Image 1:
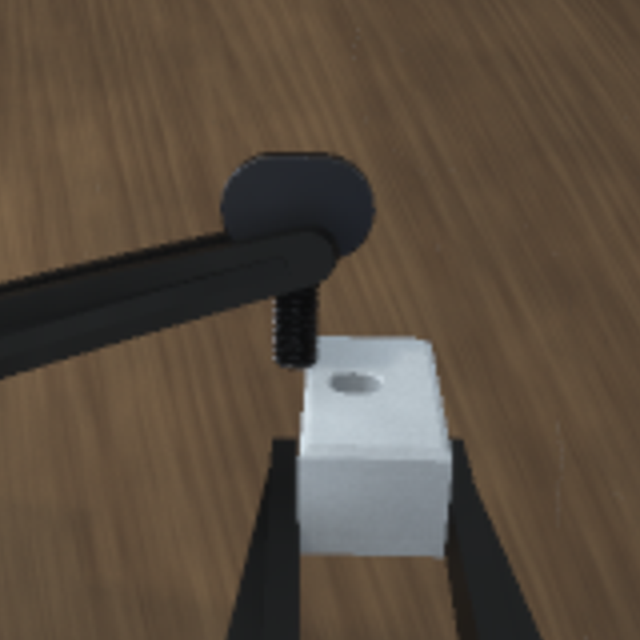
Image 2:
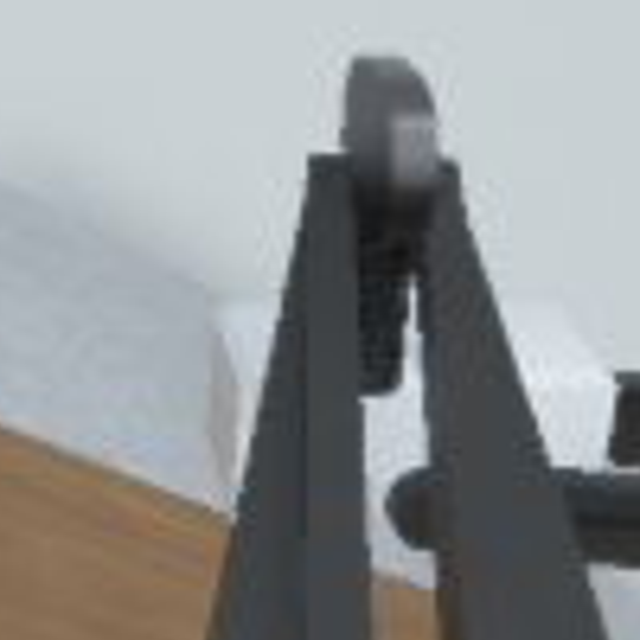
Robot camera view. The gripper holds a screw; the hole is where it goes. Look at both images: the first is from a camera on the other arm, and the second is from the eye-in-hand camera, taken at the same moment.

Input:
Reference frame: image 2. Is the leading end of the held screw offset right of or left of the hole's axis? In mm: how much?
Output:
4 mm left

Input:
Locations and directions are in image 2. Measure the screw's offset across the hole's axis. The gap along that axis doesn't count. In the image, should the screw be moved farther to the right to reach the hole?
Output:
Yes

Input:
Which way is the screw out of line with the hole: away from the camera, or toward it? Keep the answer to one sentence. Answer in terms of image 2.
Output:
It is out of line toward the camera.

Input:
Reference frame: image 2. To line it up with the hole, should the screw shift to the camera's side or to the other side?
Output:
the other side
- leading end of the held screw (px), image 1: [295, 361]
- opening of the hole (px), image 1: [355, 382]
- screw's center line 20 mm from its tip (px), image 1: [297, 253]
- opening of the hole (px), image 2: [409, 346]
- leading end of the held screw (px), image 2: [368, 384]
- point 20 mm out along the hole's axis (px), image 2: [426, 190]
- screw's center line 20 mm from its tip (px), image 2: [381, 218]
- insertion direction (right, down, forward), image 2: [-0.07, 0.96, 0.28]
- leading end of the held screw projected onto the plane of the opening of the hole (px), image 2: [368, 385]
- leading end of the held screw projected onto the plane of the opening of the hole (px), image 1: [295, 362]
